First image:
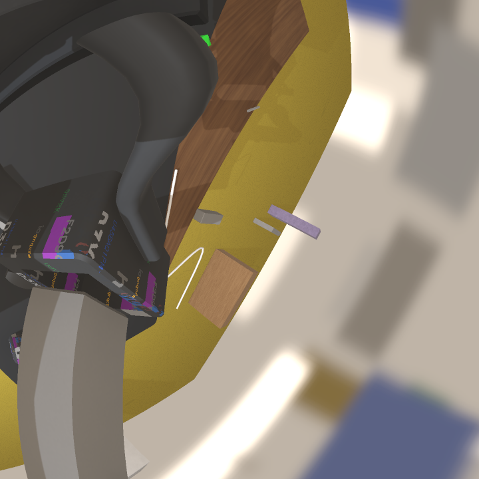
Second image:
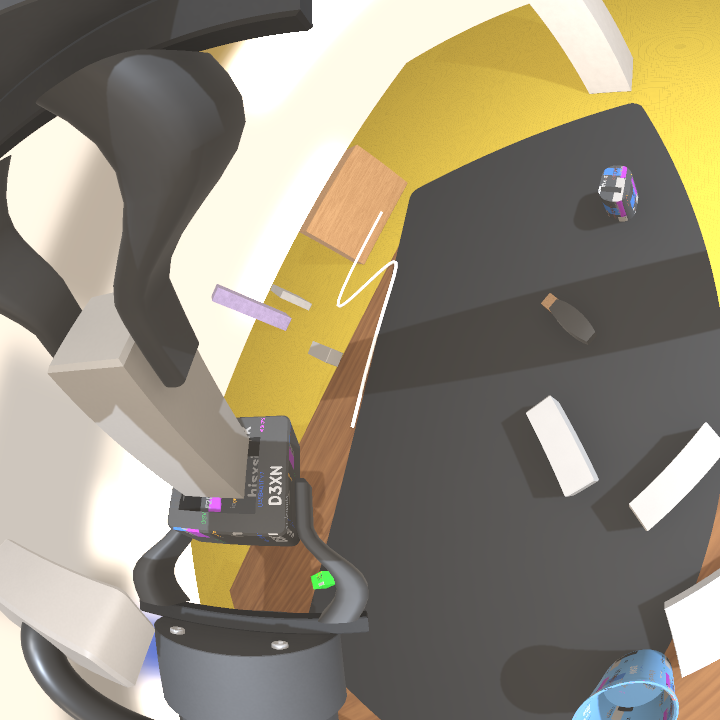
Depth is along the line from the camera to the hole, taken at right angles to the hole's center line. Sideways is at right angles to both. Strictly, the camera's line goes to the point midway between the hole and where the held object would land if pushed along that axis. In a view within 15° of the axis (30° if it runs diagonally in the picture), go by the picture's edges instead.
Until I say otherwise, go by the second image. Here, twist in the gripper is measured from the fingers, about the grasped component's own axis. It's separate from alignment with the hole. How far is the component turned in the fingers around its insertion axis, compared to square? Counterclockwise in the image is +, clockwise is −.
3°
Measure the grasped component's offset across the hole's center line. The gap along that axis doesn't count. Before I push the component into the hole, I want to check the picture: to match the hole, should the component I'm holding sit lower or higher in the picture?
lower
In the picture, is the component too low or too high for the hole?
It's too high in the picture.
